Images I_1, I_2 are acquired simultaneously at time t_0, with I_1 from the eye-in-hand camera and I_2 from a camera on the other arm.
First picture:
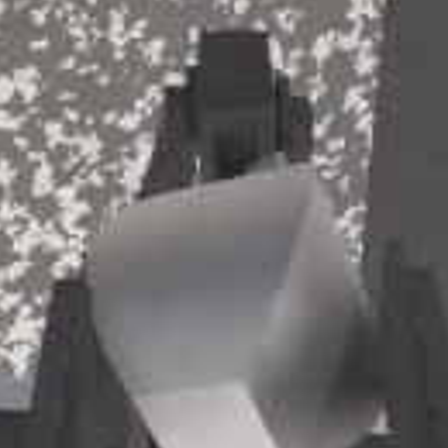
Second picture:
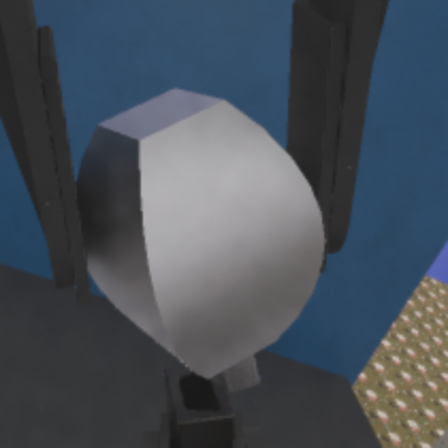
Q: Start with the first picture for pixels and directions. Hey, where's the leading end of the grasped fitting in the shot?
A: [278, 192]
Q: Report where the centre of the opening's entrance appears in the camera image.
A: [238, 165]
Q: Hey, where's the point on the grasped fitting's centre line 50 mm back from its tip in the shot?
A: [212, 429]
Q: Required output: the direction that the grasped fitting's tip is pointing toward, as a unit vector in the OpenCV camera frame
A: [0.21, -0.68, 0.71]
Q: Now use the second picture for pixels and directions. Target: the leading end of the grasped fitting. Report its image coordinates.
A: [228, 375]
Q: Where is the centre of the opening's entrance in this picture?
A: [197, 390]
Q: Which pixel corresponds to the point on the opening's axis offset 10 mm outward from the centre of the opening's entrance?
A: [196, 348]
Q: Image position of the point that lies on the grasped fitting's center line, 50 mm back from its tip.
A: [160, 119]
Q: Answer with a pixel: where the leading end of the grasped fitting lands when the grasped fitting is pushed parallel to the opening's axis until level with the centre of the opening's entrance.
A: [228, 392]
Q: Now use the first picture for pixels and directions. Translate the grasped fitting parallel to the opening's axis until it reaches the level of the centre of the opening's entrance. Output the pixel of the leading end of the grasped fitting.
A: [276, 175]
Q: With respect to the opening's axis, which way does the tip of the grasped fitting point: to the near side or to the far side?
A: far side
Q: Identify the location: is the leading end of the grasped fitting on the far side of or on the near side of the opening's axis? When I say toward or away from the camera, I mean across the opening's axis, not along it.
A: far side
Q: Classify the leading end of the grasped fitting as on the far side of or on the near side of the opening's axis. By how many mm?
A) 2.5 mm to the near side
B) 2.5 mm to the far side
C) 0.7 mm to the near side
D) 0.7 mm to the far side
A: B
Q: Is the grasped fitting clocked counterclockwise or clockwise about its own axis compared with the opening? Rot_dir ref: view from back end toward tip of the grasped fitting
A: counterclockwise
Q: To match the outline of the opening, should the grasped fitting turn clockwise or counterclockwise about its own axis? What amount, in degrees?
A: clockwise, 20 deg
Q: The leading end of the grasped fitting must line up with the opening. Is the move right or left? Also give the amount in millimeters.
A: left, 5.9 mm
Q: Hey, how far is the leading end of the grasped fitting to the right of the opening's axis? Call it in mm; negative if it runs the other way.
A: +5.9
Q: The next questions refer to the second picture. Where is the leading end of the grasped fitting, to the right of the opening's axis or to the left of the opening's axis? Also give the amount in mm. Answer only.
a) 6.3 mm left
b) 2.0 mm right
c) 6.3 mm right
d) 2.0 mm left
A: c
